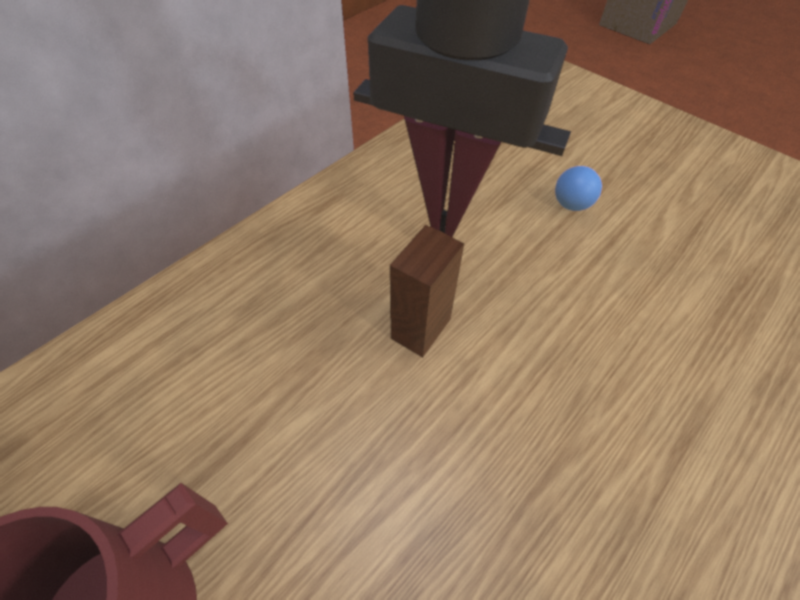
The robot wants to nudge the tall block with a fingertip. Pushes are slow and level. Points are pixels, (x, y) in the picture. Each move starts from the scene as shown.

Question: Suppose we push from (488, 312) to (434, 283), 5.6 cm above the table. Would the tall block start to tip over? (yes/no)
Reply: yes

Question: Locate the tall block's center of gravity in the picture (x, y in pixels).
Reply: (424, 295)

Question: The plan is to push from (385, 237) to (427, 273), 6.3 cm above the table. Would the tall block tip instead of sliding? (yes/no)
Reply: yes
